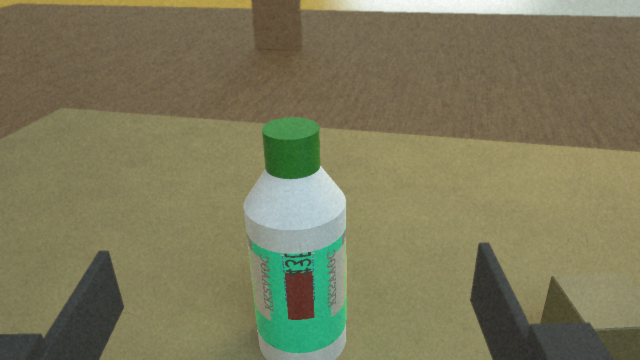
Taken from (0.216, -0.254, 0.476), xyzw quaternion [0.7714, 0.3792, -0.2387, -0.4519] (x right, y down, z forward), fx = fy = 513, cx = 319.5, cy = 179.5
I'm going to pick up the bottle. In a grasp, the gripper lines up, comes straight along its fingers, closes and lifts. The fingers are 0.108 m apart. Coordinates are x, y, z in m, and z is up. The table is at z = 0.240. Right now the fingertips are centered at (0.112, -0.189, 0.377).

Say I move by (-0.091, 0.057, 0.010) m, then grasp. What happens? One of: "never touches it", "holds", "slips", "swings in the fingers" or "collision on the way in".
holds

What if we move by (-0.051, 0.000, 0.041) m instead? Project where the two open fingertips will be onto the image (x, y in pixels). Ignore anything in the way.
(44, 107) and (364, 99)

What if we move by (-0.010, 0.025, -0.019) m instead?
(189, 279) and (489, 273)

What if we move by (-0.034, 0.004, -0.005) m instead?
(103, 237) and (403, 231)

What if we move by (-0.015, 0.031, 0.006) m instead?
(189, 207) and (497, 200)
